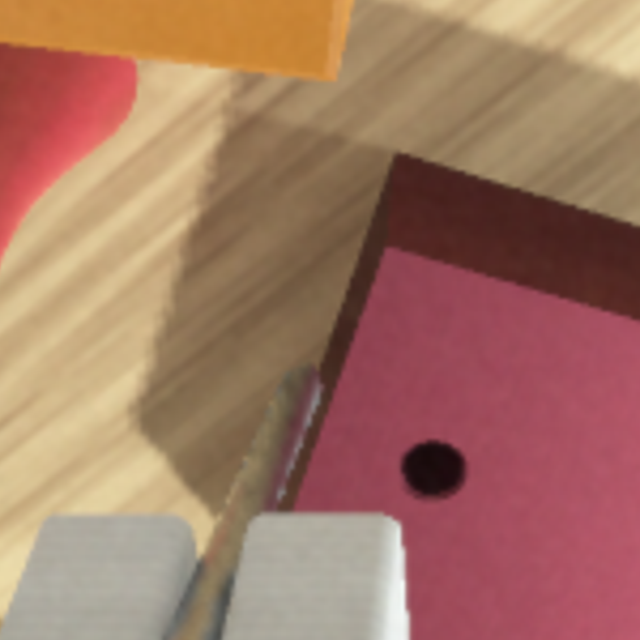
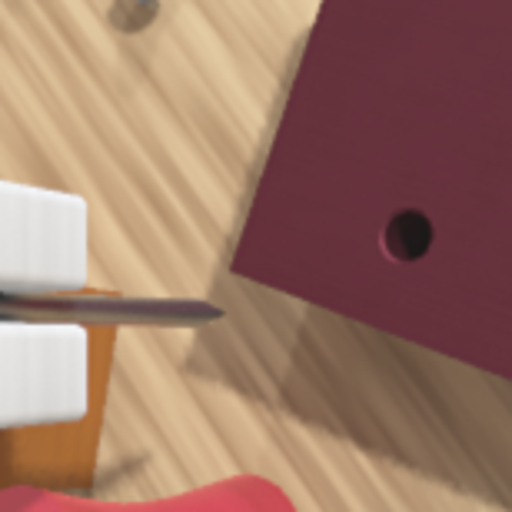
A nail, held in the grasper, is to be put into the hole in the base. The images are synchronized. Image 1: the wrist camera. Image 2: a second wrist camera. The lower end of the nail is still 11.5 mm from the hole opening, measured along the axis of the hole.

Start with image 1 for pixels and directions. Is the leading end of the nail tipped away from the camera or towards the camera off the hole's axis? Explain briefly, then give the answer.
If it were straight, the nail would be seen about 30° from end-on
It's seen about 23° from end-on
Its rear end leans 30 - 23 = 7° towards the camera, so its leading end points away from the camera
So: Away
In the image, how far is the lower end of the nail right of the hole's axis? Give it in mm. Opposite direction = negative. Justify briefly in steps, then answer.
Leading end at (310, 364), hole at (432, 471)
Gap along the axis ≈ 11.5 mm
Pushed straight in, it lands at (320, 304)
Its miss has a component of 125.7 px left
Scale that way ≈ 10.11 px/mm
Offset = 125.7 / 10.11 = 12.4 mm
So: -12.4
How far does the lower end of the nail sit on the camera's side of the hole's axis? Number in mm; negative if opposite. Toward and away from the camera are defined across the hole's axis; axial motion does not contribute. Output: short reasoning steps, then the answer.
Image 1: leading end at (310, 364), hole at (432, 471)
Image 2: leading end at (223, 313), hole at (406, 236)
Let g be the gap along the axis, d the offset away from image 1's camera, and s the offset to the right in image 1
s ≈ -12.4 mm
In image 1 it looks -9.3 mm out along the axis: 0.55 g + 0.83 d + 0.06 s = -9.3
In image 2 it looks 18.6 mm out along the axis: 0.41 g - 0.9 d + 0.17 s = 18.6
Solving: g = 11.4 mm, d = -17.8 mm
So: 17.8
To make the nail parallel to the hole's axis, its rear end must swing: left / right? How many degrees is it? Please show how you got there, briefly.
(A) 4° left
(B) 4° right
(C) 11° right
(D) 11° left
Leading end at (310, 364)
30 mm back along its center line: (245, 518)
If it were straight, that would be at (274, 572)
The difference has a component of 32.8 px left
At about 14.13 px/mm, that's 32.8 / 14.13 = 2.3 mm
Its rear end leans asin(2.3 / 30) = 4° that way, so its leading end points right
So: B
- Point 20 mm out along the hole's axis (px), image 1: (429, 597)
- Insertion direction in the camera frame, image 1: [-0.06, -0.33, 0.94]
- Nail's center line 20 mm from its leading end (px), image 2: (117, 311)
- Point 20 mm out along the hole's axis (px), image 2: (336, 215)
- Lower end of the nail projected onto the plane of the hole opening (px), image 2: (266, 320)
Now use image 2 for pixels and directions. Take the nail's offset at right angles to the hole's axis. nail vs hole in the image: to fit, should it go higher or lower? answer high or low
high
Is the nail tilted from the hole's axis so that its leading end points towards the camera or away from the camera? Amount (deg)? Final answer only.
7° towards
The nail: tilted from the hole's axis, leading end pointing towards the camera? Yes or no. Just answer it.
Yes
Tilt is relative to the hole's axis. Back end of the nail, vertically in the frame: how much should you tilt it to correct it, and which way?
5°, up
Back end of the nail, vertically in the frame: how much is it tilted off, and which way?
5°, down
